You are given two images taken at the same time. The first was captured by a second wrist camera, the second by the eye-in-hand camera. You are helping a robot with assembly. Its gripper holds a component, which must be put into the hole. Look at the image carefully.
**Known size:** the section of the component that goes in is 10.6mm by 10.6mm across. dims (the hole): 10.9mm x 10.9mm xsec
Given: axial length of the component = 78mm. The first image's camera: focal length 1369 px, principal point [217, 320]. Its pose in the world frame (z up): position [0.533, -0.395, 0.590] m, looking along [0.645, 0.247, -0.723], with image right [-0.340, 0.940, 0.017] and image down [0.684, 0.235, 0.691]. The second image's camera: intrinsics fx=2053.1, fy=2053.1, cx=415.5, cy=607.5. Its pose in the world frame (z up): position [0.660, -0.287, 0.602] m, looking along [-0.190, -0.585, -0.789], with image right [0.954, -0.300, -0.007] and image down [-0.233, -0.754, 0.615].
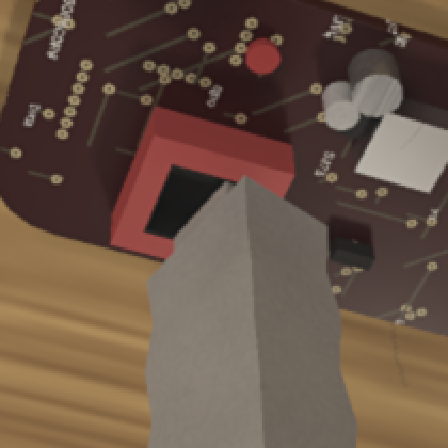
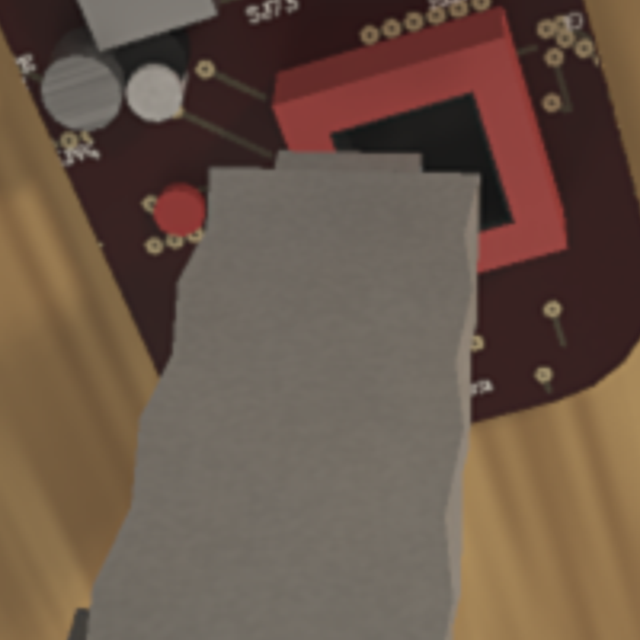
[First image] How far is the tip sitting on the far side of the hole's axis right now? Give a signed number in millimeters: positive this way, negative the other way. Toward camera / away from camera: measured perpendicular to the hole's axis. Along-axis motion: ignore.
-4
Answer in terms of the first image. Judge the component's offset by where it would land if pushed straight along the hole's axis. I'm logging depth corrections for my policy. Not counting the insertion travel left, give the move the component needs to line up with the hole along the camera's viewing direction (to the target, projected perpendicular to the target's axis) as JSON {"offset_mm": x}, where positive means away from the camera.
{"offset_mm": 4}
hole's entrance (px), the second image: [423, 178]
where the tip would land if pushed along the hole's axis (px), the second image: [355, 166]
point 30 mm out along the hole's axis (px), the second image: [421, 378]
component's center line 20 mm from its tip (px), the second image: [329, 354]
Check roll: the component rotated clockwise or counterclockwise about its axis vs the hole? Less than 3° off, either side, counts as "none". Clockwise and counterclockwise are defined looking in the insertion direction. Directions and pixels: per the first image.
clockwise
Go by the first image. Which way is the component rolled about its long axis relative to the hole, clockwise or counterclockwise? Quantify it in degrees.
17° clockwise
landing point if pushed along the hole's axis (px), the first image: [232, 187]
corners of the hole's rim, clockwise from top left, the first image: [174, 167], [255, 189], [225, 251], [147, 230]
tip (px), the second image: [351, 213]
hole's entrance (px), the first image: [200, 210]
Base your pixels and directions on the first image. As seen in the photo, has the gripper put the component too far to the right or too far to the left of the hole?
It has put it too far to the right.
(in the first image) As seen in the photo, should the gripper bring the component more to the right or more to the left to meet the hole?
It should bring it more to the left.
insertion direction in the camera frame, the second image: [0.01, -0.61, 0.79]
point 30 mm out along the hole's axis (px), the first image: [202, 378]
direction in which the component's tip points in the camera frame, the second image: [0.05, -0.63, 0.77]
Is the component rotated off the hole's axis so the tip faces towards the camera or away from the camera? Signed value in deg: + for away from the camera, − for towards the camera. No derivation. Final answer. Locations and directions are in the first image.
3
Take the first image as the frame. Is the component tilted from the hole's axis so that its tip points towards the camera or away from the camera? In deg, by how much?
3° away
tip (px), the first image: [234, 227]
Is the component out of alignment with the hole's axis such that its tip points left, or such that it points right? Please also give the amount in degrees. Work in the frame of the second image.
3° right
